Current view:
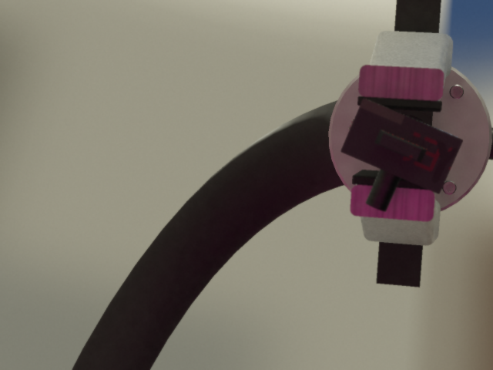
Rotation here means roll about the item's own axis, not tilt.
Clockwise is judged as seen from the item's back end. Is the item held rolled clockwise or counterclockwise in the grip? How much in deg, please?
counterclockwise, 19 degrees
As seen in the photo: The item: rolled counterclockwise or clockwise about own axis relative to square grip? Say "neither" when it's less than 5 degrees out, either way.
clockwise
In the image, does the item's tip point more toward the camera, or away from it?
toward
